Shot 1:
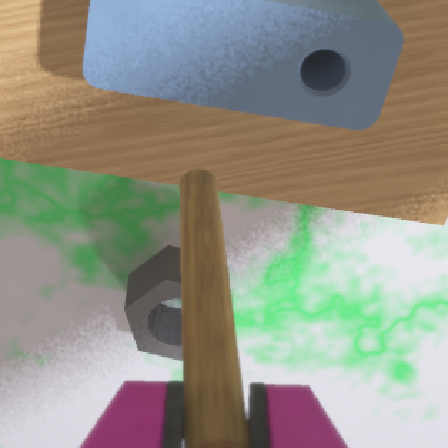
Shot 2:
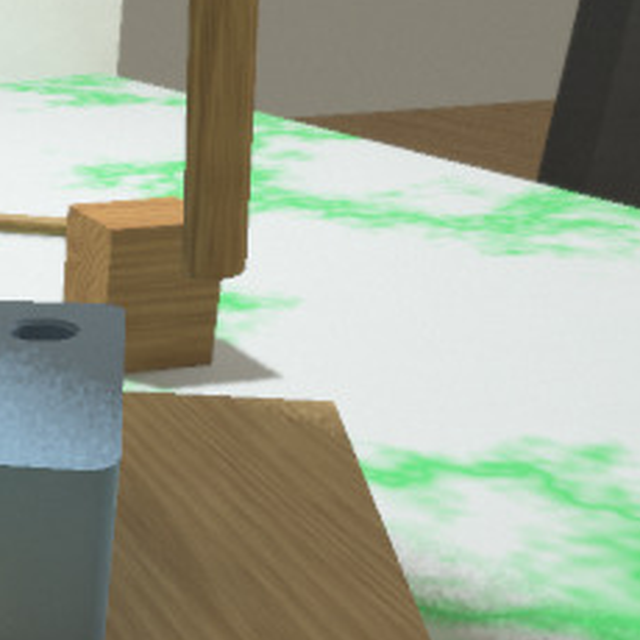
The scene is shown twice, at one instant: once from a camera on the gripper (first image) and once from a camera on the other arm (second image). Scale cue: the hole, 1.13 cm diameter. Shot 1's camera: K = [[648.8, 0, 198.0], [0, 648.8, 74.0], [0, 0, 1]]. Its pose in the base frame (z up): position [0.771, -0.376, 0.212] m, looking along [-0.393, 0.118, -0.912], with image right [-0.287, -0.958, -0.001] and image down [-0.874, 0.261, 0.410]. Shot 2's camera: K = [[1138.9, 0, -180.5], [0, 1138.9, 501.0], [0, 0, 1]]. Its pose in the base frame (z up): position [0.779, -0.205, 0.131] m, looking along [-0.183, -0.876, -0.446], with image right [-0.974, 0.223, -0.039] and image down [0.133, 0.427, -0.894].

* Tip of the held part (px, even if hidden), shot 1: (198, 184)
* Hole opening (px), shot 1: (323, 72)
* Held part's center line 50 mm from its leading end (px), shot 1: (209, 342)
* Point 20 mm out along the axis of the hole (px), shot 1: (340, 109)
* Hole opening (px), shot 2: (41, 329)
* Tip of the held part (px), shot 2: (213, 273)
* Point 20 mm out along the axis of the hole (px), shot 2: (47, 215)
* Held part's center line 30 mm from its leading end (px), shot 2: (221, 52)
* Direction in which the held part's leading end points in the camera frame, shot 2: [0.10, 0.91, 0.41]
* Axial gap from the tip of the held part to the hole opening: 18.1 mm
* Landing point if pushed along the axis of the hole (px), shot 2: (199, 390)
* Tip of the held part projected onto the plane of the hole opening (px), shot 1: (198, 144)
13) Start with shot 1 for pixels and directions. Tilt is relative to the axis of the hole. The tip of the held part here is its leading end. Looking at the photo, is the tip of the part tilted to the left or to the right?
To the left.
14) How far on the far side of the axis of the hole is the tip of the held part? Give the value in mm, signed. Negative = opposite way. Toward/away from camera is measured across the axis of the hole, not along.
14.0
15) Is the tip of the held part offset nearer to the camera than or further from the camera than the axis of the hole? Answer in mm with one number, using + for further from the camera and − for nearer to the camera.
14.0
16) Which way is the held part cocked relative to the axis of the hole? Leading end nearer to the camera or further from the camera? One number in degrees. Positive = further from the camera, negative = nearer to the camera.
3
